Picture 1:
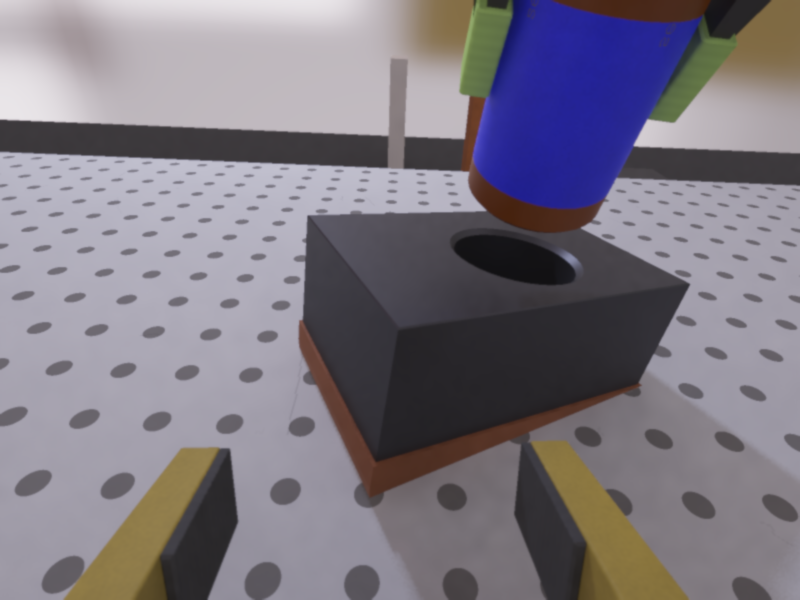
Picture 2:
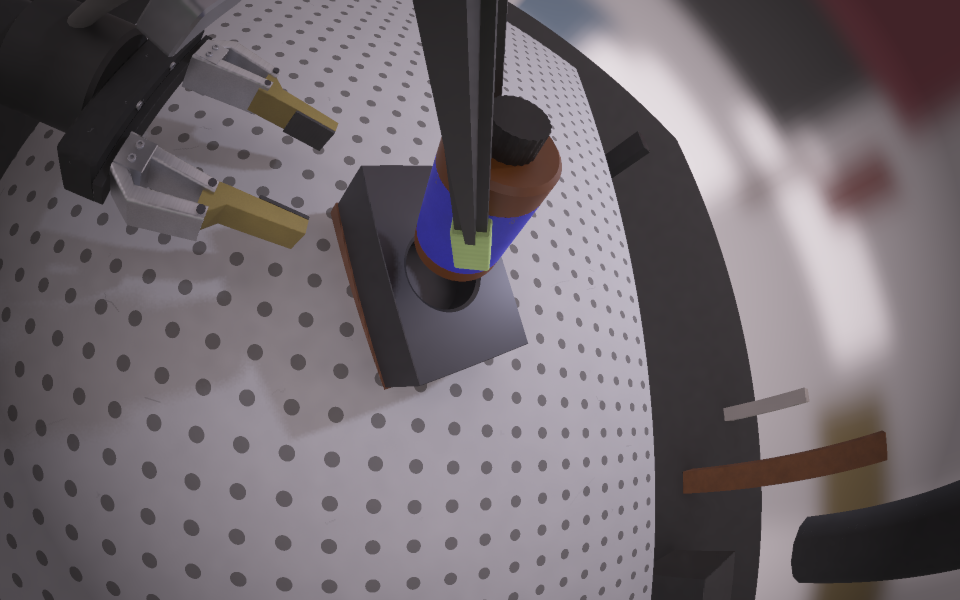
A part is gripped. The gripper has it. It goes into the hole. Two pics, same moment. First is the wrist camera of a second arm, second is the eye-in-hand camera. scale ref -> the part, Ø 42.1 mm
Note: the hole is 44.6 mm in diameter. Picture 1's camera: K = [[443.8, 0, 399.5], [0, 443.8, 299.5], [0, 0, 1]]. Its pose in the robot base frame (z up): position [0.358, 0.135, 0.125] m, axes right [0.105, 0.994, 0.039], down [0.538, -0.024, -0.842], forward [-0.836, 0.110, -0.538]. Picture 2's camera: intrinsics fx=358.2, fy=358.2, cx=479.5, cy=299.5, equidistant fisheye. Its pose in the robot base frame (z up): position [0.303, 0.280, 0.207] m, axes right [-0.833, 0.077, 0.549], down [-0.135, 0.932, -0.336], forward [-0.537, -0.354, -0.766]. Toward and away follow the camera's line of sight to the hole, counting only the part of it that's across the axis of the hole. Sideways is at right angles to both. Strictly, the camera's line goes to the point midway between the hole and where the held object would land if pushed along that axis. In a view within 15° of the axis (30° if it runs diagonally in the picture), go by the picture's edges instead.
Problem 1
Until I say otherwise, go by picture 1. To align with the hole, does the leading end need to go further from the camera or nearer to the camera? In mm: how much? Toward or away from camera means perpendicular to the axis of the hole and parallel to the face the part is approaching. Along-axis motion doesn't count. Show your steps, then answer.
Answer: Picture 1: leading end at [530, 194], hole at [515, 253]
Picture 2: leading end at [456, 243], hole at [444, 268]
Let g be the gap along the axis, d the offset away from picture 1's camera, and s the offset to the right in picture 1
s ≈ -0.6 mm
In picture 1 it looks 19.5 mm out along the axis: 0.94 g + 0.35 d = 19.5
In picture 2 it looks -7.7 mm across the axis (down is positive): 0.88 d + 0.47 s = -7.7
Solving: g = 23.9 mm, d = -8.4 mm
Answer: further, 8.4 mm
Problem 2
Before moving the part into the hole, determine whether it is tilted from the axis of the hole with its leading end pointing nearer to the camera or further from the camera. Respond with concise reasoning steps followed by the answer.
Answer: If it were straight, the part would be seen about 77° from end-on
It's seen about 58° from end-on
Its tail end leans 77 - 58 = 19° nearer to the camera, so its leading end points further from the camera
Answer: further
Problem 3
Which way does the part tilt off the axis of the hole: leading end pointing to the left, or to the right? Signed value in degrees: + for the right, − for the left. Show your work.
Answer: Leading end at [530, 194]
50 mm back along its center line: [596, 19]
If it were straight, that would be at [584, 11]
The difference has a component of 12.8 px to the right
At about 4.11 px/mm, that's 12.8 / 4.11 = 3.1 mm
Its tail end leans asin(3.1 / 50) = 4° that way, so its leading end points to the left
Answer: -4
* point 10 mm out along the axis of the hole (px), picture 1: [523, 227]
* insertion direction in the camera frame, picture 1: [-0.14, 0.86, 0.49]
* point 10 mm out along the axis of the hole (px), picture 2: [454, 262]
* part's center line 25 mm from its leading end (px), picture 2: [470, 215]
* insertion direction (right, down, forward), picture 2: [-0.59, 0.23, 0.78]
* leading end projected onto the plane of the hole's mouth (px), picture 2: [433, 258]
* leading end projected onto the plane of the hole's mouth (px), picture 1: [511, 261]
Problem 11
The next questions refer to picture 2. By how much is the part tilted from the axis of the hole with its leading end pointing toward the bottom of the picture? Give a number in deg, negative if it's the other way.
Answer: 16
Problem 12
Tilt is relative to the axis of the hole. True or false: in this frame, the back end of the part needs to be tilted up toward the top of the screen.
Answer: False
